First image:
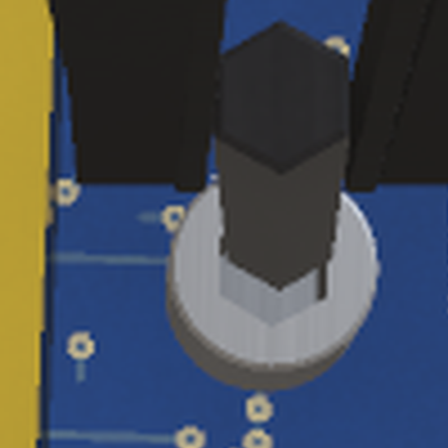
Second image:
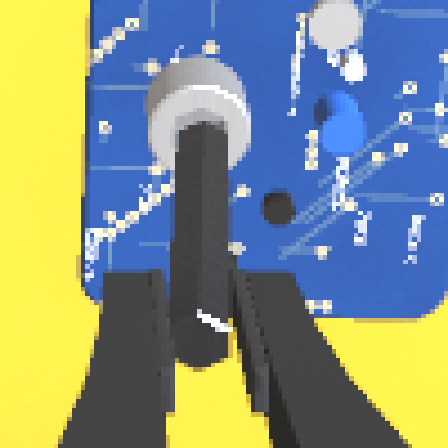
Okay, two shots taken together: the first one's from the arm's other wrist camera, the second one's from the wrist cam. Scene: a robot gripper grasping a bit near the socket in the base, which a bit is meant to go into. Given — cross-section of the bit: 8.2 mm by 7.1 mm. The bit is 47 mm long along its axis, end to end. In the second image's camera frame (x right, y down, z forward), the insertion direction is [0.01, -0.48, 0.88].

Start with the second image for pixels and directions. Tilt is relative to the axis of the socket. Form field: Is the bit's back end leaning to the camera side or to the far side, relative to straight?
The back end leans 2.0° to the far side.
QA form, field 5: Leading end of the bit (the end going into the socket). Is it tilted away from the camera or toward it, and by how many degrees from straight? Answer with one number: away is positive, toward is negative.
-2.0°
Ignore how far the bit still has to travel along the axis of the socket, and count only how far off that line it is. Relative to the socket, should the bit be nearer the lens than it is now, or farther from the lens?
Farther
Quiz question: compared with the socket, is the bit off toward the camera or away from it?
Toward it
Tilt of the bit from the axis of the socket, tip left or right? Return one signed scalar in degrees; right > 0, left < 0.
3.8
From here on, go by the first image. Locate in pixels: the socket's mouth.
(273, 265)
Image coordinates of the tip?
(279, 232)
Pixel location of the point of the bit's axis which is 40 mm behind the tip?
(280, 120)
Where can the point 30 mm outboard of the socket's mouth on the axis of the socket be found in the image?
(303, 173)
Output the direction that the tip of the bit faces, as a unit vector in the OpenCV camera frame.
[0.07, 0.10, 0.99]
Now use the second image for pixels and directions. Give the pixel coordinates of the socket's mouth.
(199, 134)
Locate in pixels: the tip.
(202, 144)
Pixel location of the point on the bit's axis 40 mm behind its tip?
(199, 308)
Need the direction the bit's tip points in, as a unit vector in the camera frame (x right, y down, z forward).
[0.07, -0.51, 0.86]
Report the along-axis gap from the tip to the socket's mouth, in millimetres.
6.0 mm
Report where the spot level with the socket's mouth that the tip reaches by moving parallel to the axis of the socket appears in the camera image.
(200, 126)
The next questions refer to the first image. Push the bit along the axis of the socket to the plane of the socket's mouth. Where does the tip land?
(273, 248)
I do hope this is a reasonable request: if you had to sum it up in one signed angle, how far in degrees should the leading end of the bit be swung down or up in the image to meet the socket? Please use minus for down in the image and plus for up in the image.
-2.5°
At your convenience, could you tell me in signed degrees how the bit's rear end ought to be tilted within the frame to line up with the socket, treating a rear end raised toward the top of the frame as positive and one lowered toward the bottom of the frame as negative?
+2.5°
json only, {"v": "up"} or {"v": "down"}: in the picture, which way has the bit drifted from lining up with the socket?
{"v": "up"}
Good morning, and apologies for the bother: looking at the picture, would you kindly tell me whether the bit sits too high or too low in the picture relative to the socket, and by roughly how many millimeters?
Too high, by 1.2 mm
